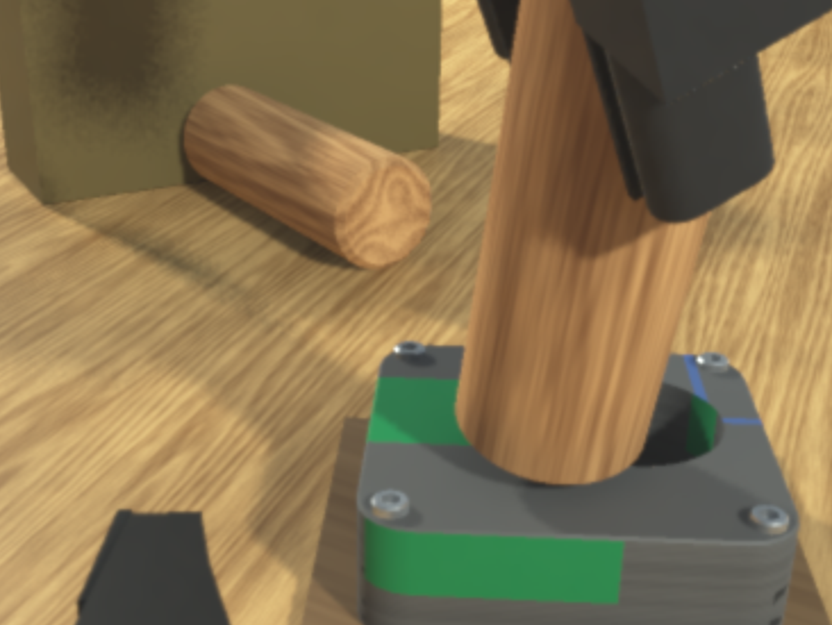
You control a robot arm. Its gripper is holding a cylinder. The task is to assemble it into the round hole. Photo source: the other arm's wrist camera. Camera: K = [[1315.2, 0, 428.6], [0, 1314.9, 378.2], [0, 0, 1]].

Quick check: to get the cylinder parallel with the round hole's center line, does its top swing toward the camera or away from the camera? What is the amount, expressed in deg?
away, 12 deg
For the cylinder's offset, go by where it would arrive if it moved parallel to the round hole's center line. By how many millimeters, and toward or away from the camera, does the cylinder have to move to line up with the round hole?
15.0 mm away from the camera.
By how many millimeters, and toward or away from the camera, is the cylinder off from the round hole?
15.0 mm toward the camera.
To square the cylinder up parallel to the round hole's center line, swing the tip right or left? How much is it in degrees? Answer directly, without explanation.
right, 7 deg
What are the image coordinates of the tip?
[548, 426]
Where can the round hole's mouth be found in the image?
[626, 418]
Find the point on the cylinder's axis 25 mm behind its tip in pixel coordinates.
[576, 303]
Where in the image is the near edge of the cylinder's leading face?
[539, 482]
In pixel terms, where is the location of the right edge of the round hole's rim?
[724, 426]
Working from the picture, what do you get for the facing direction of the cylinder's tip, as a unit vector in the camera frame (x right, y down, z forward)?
[-0.11, 0.77, 0.63]
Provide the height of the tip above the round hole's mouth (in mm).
5.0 mm
